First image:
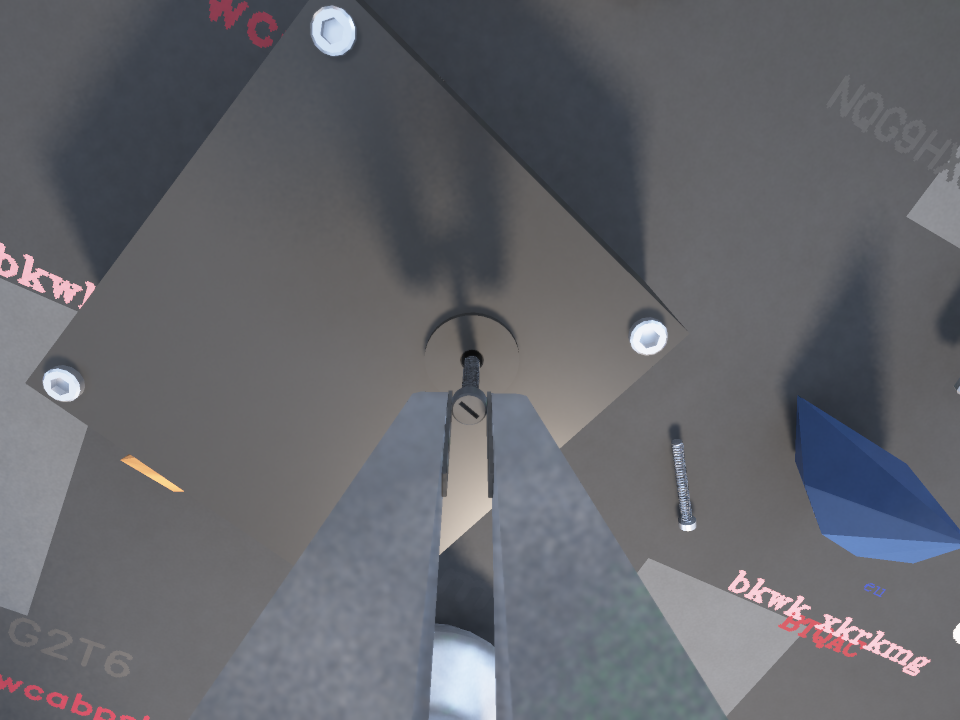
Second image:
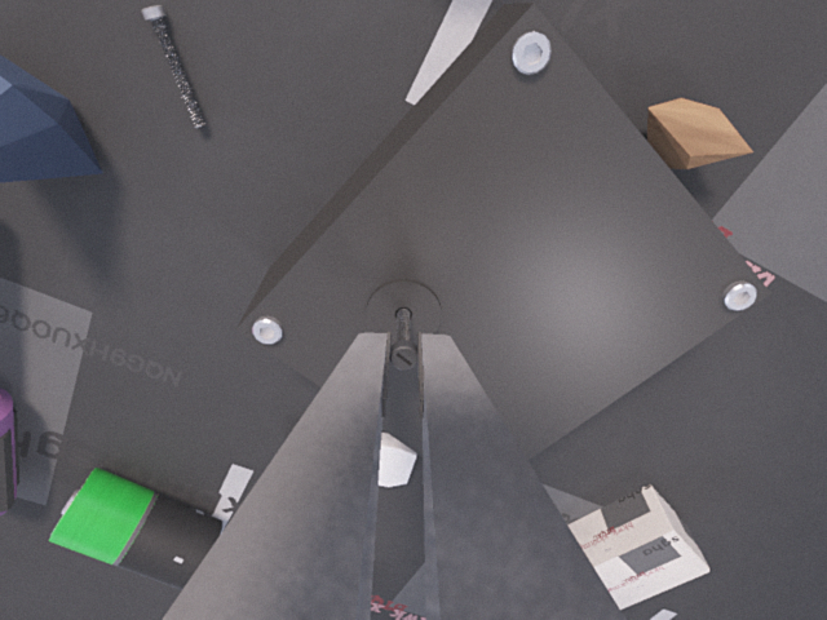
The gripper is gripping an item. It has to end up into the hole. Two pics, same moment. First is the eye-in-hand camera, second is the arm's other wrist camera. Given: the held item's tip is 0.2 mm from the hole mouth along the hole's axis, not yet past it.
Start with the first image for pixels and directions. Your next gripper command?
It's lined up and straight, so push it straight in.
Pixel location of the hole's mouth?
[471, 360]
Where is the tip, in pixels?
[471, 362]
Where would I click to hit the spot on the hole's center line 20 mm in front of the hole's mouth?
[471, 410]
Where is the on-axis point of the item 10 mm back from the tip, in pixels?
[470, 387]
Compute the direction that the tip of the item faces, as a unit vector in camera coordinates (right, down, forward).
[0.01, -0.40, 0.92]
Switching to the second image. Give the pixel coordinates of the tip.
[403, 313]
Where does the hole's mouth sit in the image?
[403, 315]
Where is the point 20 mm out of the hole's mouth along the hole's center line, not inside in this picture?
[402, 367]
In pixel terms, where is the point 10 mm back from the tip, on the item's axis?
[403, 337]
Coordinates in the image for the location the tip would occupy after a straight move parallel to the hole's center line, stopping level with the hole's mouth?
[403, 313]
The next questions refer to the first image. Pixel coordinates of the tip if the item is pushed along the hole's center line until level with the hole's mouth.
[471, 362]
